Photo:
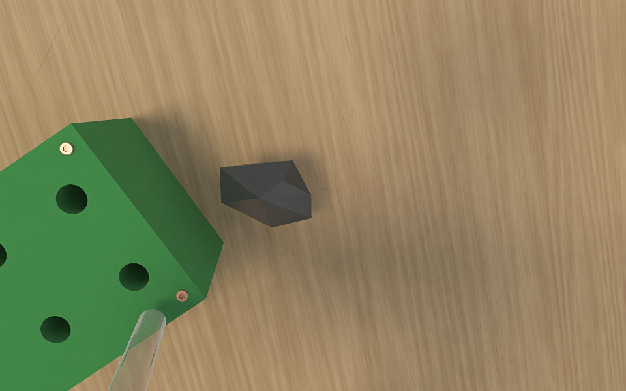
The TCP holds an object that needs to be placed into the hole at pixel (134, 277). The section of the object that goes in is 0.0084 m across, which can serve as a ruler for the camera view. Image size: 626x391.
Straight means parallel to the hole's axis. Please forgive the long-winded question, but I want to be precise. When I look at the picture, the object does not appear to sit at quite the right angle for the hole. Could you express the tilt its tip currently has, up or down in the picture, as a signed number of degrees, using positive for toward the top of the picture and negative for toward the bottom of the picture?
-3°
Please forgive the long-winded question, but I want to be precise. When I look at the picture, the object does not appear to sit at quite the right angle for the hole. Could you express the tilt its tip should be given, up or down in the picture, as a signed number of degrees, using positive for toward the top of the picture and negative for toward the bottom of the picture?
+3°
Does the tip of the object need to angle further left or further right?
Further right
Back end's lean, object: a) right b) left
a
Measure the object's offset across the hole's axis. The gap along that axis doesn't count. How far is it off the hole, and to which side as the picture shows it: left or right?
6.6 mm to the right
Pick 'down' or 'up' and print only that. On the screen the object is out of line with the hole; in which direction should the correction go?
up
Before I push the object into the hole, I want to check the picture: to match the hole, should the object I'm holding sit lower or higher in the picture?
higher
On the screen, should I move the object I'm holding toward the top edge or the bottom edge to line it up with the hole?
top
